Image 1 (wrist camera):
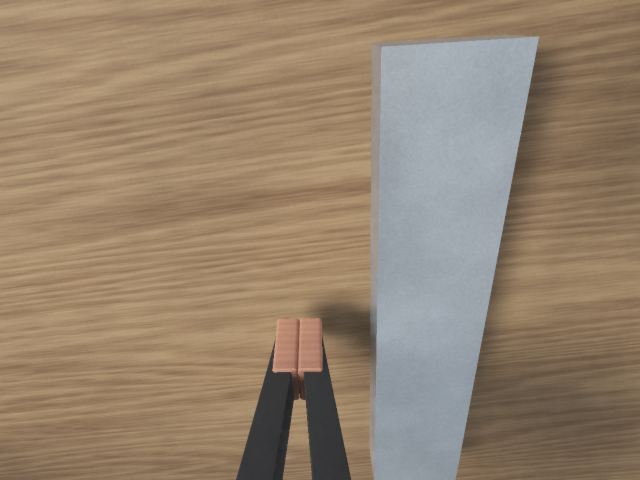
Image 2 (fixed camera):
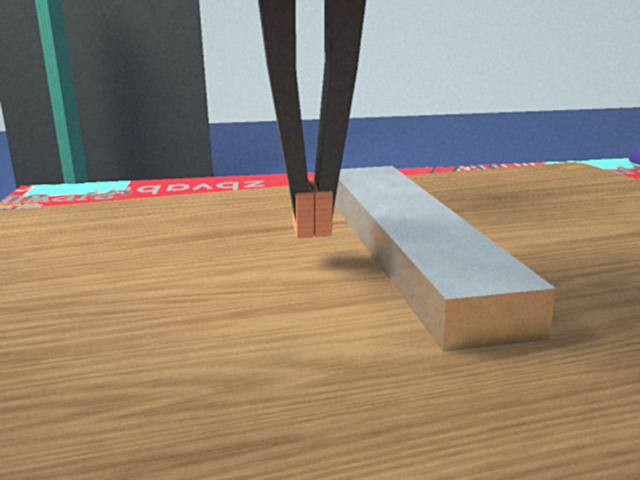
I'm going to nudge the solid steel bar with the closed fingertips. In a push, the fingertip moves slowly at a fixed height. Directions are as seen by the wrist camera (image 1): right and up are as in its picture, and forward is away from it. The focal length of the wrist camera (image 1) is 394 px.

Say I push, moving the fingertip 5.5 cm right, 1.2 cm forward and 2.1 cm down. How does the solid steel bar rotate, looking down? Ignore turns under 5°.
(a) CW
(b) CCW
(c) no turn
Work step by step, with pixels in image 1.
The push goes from (300, 333) to (432, 376).
In image 1, it goes mostly right.
The center of mass is at (423, 316). Projected to the push's height, it's at (427, 325).
The push's line passes below the center of mass.
Pushing right, below the center of mass, turns it counterclockwise.
Answer: b

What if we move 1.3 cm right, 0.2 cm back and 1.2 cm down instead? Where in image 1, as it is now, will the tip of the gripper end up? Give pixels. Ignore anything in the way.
(334, 366)

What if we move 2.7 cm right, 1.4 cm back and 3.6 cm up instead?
(376, 242)
